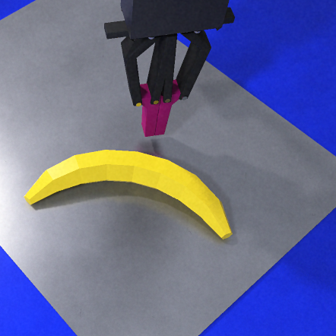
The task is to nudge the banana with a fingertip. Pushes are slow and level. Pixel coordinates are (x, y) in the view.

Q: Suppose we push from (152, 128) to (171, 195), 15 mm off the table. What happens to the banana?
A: It slides, and turns clockwise by about 30° (seen from above).
